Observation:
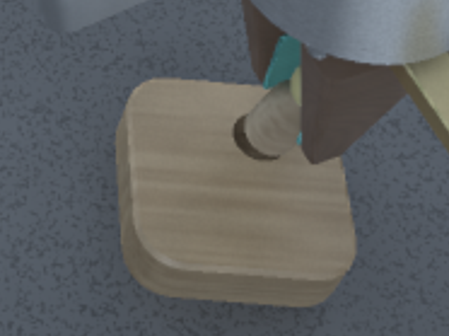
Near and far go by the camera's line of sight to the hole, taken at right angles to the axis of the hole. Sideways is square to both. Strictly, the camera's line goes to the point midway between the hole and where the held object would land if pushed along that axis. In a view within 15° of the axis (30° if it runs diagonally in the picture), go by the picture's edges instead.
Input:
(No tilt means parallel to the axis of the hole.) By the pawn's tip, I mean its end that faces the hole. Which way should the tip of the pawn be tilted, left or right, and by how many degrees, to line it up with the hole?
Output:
Right, 9 degrees

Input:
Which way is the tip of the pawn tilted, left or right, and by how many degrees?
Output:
Left, 9 degrees

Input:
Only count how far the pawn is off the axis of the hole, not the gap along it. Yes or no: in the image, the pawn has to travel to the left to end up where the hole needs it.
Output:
Yes

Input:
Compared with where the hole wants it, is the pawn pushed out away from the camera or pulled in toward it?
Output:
Pushed out

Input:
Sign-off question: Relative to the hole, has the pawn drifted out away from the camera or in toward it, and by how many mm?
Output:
Out away from the camera, 1.3 mm

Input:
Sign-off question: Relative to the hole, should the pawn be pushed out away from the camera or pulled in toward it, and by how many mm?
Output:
In toward the camera, 1.3 mm

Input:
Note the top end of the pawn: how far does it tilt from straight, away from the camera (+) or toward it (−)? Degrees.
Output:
-6°

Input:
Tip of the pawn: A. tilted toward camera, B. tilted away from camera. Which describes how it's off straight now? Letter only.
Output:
B
